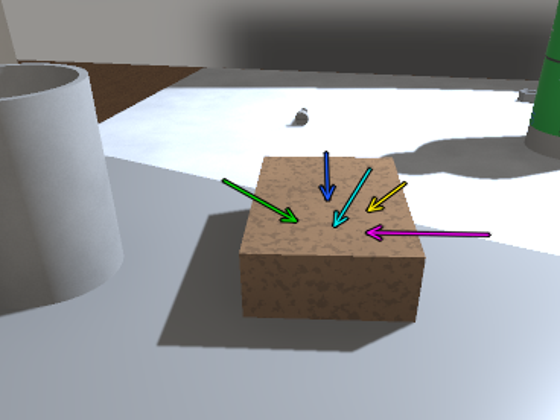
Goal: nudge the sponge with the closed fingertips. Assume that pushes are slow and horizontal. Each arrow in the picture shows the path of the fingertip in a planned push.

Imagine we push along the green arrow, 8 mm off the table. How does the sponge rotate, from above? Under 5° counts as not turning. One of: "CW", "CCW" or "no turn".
CW
